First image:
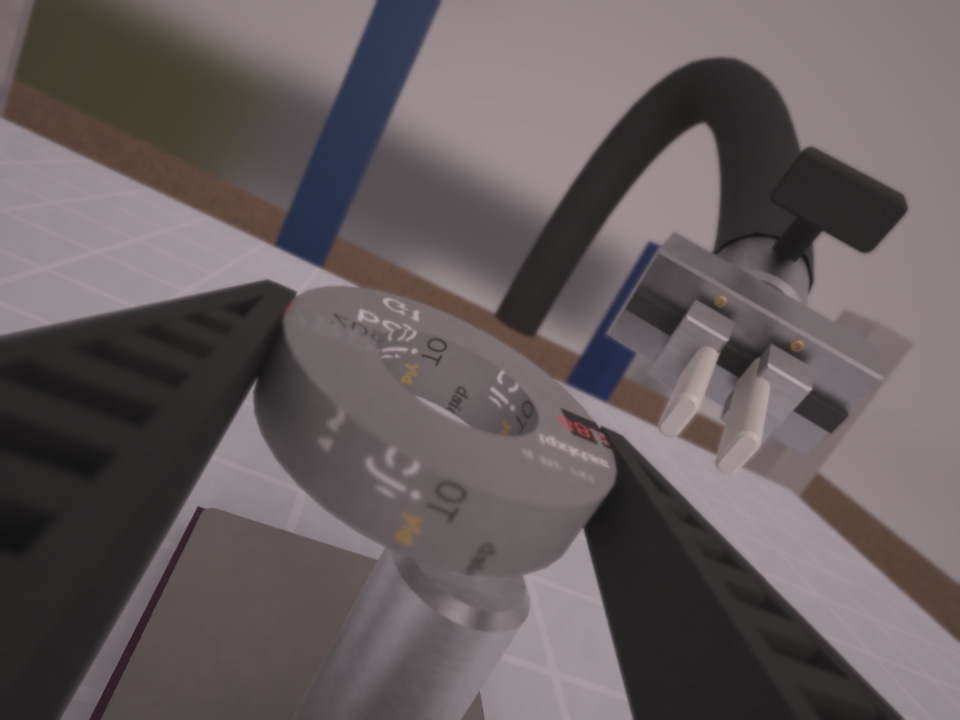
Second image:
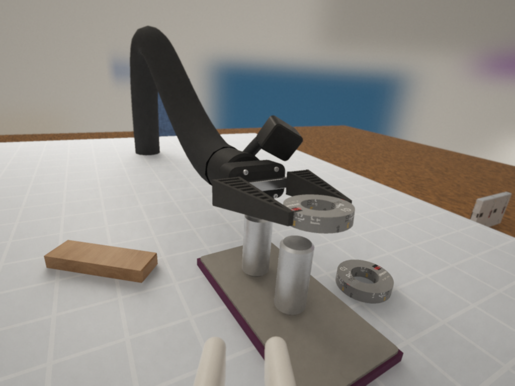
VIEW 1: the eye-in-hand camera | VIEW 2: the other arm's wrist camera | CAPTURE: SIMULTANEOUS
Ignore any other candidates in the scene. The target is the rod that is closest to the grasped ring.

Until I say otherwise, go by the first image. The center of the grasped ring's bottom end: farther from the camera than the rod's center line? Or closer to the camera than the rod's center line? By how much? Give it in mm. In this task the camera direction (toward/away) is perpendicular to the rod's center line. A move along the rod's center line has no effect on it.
4.5 mm closer

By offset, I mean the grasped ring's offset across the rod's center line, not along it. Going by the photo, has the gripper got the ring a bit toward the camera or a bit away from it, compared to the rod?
A bit toward the camera, 4.5 mm.

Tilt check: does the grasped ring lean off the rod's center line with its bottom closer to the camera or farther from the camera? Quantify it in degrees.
5° farther

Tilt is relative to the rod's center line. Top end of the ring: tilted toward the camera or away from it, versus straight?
Toward

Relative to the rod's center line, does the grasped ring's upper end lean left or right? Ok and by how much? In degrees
1° right
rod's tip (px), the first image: (467, 559)
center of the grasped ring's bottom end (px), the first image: (425, 441)
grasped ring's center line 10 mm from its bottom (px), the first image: (455, 388)
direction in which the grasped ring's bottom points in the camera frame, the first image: [-0.46, 0.82, 0.34]
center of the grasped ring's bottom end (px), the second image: (317, 219)
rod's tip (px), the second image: (297, 242)
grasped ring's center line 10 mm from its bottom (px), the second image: (318, 206)
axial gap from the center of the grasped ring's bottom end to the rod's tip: 16.5 mm
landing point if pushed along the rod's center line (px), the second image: (314, 238)
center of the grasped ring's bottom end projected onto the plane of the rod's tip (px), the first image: (380, 525)
